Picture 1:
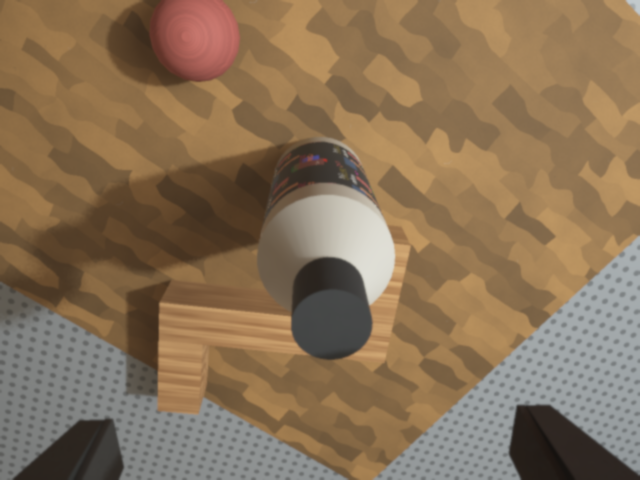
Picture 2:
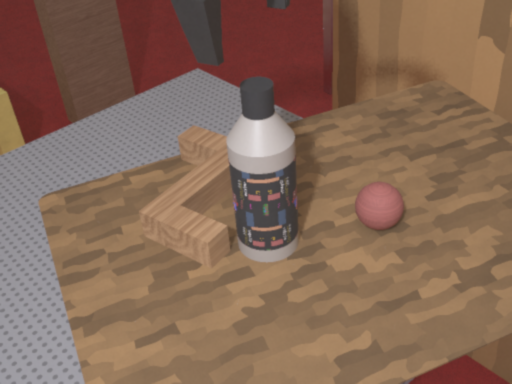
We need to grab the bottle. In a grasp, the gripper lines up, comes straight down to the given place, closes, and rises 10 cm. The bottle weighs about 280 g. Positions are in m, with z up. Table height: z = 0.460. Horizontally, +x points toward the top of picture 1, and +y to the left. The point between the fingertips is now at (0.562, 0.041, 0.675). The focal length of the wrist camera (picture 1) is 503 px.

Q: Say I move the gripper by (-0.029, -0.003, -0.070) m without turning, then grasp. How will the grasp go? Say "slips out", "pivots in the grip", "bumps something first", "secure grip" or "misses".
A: misses

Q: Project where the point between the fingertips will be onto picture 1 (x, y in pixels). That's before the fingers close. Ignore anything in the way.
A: (321, 364)

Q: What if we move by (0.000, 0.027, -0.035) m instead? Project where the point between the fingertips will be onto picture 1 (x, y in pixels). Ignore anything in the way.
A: (232, 359)

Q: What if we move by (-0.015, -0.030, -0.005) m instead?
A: (421, 461)

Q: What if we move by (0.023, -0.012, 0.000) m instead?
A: (364, 365)

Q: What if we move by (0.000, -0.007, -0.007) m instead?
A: (339, 415)

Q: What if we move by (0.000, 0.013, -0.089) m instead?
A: (282, 282)

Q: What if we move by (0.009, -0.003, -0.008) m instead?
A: (325, 389)

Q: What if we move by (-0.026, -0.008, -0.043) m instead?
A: (335, 401)
